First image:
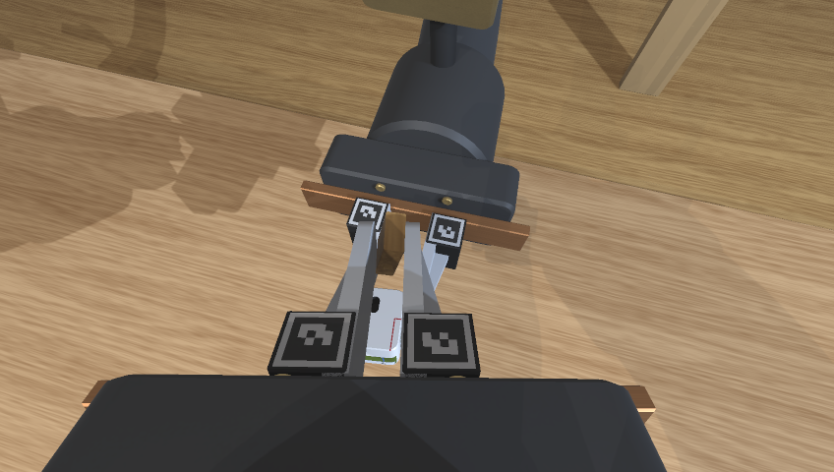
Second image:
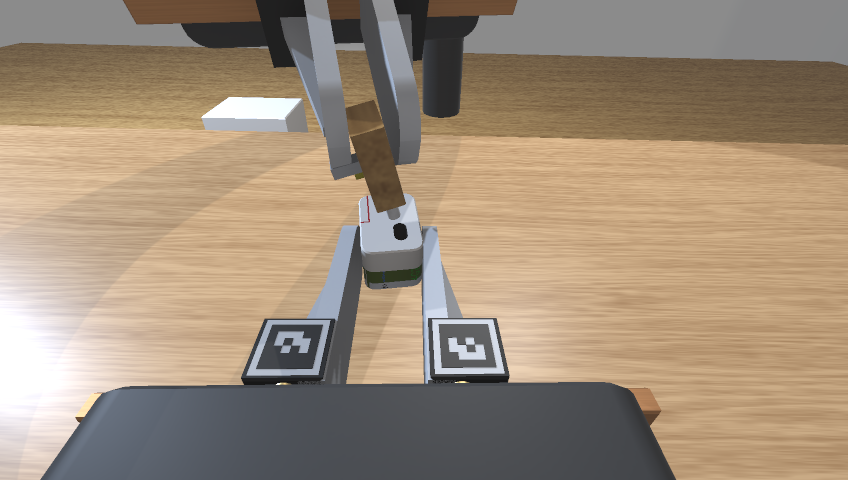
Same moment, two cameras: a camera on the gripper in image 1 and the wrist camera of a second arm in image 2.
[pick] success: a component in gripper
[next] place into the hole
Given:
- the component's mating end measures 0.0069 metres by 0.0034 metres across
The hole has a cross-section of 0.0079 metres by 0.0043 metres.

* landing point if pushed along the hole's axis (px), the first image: (384, 284)
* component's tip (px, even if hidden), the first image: (382, 264)
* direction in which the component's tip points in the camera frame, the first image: [-0.24, 0.49, 0.84]
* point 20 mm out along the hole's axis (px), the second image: (400, 181)
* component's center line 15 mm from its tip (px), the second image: (378, 164)
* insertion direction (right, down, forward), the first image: [-0.02, 0.59, 0.80]
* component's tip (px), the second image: (393, 212)

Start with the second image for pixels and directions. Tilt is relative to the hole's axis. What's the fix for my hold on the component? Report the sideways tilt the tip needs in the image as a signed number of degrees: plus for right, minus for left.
-13°

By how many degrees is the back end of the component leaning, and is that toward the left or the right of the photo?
13°, toward the left.
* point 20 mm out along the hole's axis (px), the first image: (370, 281)
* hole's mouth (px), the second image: (400, 231)
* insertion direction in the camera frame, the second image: [-0.05, 0.69, 0.72]
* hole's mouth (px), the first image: (374, 304)
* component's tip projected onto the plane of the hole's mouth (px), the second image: (394, 255)

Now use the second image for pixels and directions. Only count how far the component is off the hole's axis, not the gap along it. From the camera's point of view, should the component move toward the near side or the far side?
Toward the far side.

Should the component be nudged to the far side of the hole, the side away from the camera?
Yes

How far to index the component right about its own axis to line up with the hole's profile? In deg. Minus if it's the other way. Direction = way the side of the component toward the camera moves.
-5

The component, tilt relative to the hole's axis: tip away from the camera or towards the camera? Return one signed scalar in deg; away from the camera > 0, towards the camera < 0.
-4

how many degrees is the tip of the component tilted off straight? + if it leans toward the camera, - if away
+4°
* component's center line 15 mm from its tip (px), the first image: (389, 247)
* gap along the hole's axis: 17 mm
